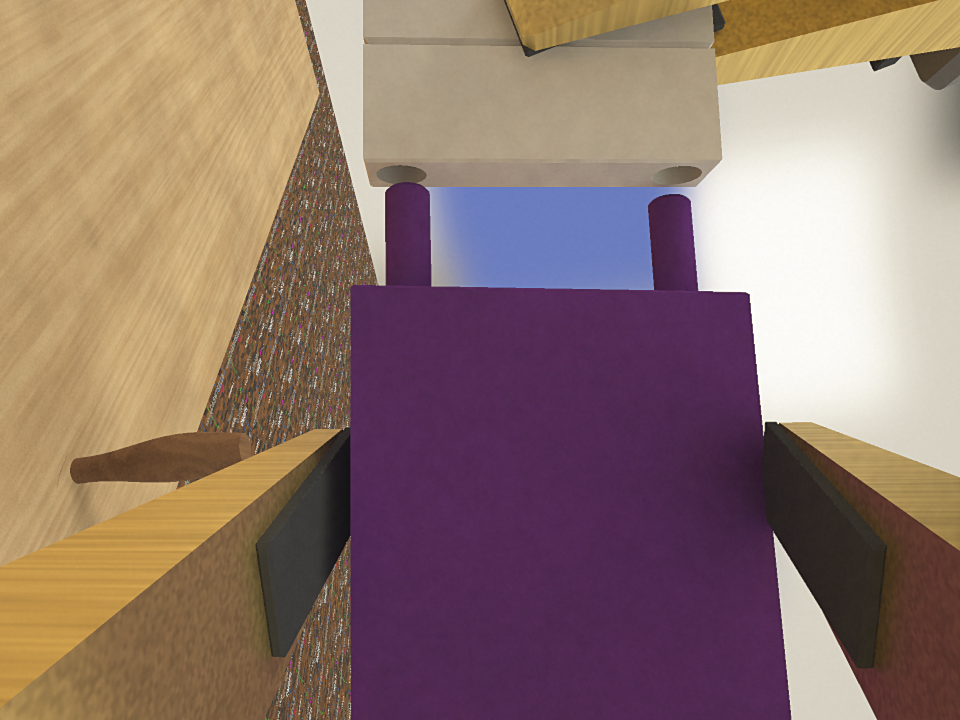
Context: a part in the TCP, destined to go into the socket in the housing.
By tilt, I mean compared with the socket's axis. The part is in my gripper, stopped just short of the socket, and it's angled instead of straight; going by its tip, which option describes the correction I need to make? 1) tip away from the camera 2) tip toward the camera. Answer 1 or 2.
2
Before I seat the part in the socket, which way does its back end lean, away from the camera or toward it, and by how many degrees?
Toward the camera, by 2 degrees.
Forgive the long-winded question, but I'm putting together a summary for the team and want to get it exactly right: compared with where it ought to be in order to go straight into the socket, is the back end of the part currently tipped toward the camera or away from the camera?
Toward
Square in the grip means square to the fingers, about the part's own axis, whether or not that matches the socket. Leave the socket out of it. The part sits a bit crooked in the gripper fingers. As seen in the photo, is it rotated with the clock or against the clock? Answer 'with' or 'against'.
with
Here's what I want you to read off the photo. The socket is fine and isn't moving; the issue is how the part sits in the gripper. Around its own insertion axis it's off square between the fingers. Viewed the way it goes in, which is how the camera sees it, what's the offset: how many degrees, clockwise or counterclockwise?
16 degrees clockwise
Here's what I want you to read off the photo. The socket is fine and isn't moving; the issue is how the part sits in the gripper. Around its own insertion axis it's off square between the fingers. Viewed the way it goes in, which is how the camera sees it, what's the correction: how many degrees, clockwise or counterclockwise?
16 degrees counterclockwise
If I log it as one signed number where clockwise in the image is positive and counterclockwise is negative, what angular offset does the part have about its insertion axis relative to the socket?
7°
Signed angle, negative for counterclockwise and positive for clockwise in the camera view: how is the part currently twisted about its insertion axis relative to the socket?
7°
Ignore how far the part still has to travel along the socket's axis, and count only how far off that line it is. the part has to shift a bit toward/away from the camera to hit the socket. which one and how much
toward, 3.0 mm
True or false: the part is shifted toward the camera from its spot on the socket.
False
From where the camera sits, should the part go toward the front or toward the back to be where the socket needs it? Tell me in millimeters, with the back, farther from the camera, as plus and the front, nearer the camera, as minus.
-3.0 mm
